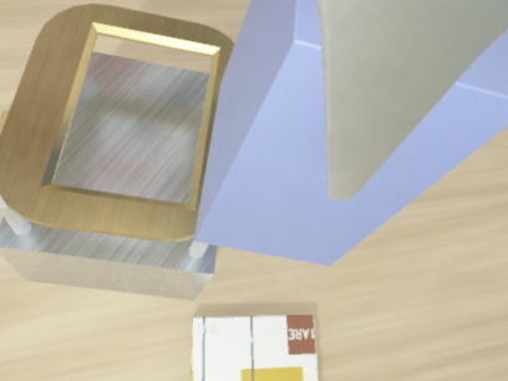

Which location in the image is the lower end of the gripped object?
(270, 167)
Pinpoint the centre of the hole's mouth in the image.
(140, 110)
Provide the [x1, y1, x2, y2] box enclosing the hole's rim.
[50, 28, 213, 202]
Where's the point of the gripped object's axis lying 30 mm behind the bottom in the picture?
(306, 111)
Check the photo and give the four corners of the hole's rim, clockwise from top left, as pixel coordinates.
(97, 28), (213, 51), (188, 202), (50, 181)
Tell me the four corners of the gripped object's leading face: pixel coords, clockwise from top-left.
(220, 82), (331, 109), (329, 266), (193, 241)
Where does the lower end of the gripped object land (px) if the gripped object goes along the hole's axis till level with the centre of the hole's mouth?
(265, 176)
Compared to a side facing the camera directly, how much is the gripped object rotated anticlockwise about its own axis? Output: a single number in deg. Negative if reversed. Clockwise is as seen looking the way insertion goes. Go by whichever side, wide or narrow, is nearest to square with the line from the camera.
+24.0
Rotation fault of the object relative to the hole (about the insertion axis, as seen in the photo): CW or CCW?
CW
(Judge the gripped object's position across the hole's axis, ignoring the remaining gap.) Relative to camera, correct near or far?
Far
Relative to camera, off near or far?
Near
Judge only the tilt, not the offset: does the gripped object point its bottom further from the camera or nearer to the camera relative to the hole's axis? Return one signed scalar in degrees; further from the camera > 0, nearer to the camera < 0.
-6.2
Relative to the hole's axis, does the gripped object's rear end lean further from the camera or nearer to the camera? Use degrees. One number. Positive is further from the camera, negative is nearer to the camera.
+6.2
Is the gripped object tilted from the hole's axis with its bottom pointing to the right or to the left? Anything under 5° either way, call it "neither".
neither
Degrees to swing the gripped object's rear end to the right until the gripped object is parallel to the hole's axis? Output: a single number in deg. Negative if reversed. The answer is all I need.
-1.8
